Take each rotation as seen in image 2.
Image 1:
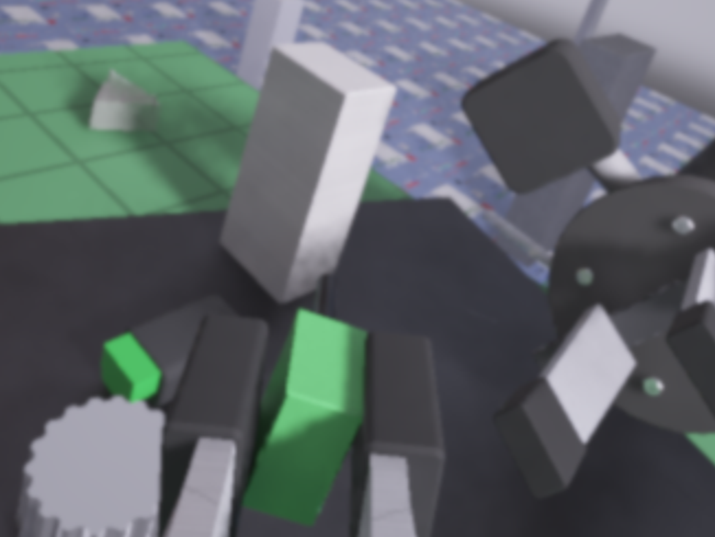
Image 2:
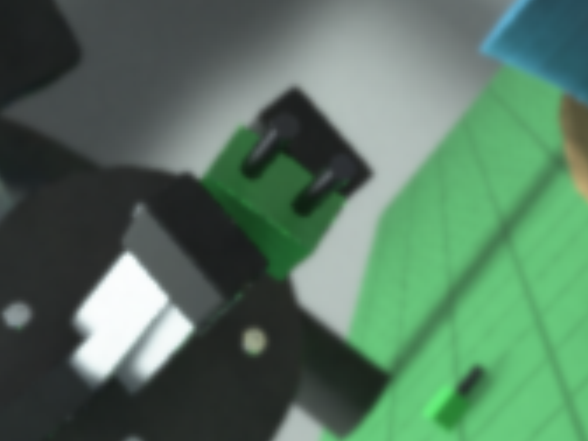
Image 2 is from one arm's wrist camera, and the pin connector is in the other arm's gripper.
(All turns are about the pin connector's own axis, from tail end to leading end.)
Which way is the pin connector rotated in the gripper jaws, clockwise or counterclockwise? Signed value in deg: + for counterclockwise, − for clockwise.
14.3
